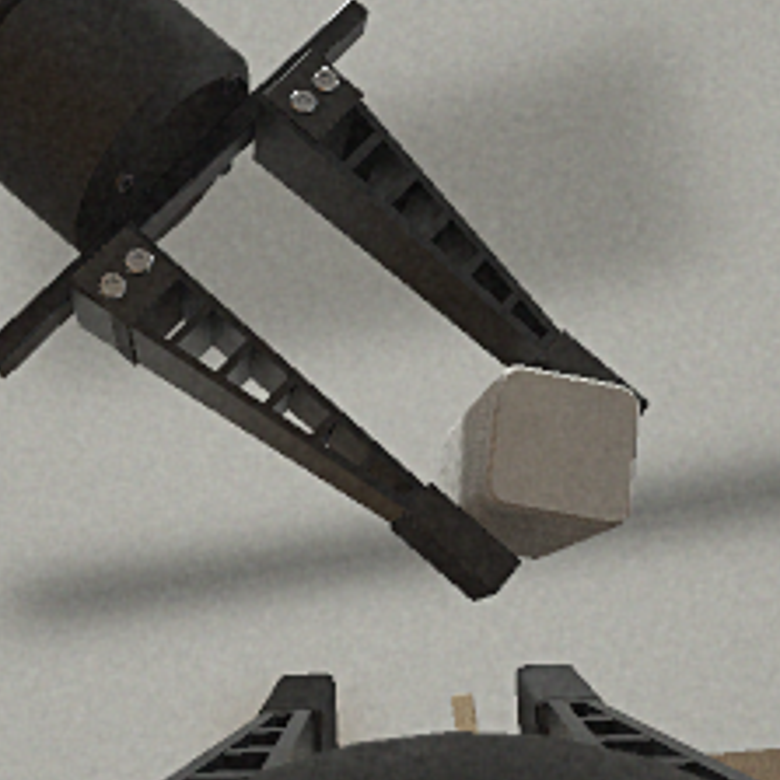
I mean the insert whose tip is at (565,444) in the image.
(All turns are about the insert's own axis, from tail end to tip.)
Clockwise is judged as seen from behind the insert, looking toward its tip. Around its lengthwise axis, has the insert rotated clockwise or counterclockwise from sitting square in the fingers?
clockwise

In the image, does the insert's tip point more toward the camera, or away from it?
toward
